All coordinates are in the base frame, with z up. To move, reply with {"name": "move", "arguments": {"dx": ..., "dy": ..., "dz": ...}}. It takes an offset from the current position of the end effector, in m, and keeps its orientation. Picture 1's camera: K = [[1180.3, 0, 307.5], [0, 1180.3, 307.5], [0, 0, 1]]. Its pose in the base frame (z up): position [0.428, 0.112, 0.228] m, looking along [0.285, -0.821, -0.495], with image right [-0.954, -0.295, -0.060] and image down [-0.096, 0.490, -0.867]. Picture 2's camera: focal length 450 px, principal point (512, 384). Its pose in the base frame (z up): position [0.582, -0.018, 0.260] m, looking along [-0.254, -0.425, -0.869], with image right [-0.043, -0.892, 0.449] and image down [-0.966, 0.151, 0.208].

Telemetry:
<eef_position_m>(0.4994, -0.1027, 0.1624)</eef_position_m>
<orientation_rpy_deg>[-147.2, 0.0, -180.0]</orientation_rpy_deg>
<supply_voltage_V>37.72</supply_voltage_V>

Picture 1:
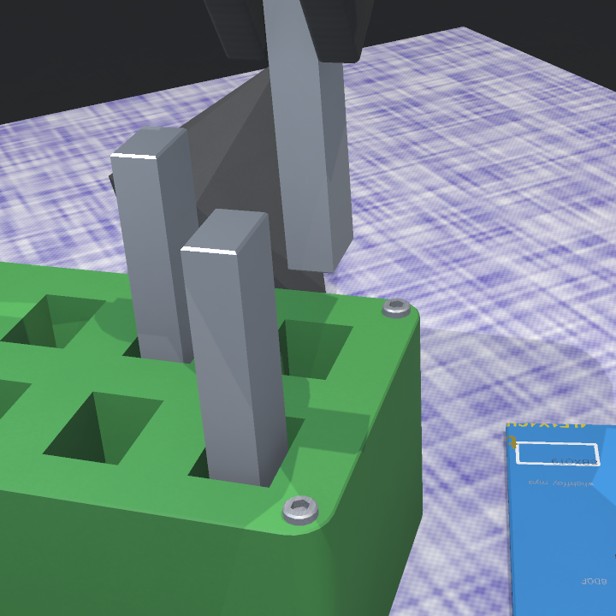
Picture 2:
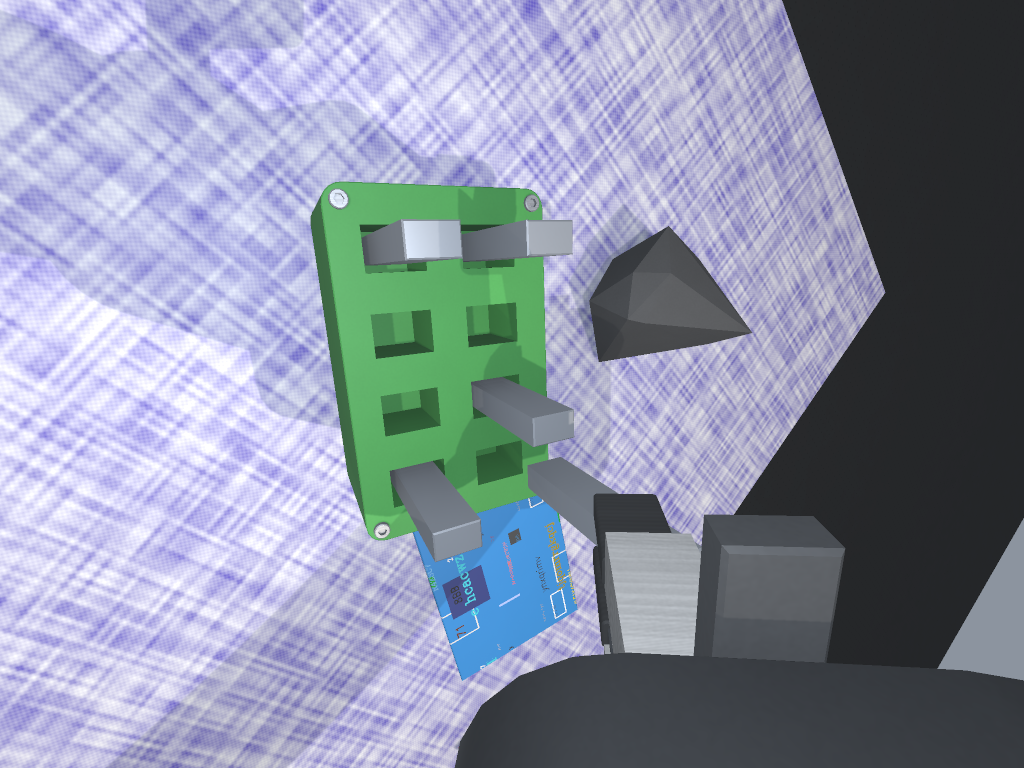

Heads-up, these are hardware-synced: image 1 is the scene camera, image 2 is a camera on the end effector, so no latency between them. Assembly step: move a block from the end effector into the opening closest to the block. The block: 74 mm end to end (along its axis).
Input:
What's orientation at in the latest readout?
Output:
[-147.2, 0.0, -180.0]
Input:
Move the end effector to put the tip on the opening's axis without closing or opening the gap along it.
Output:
{"name": "move", "arguments": {"dx": 0.0010, "dy": 0.0126, "dz": 0.0000}}
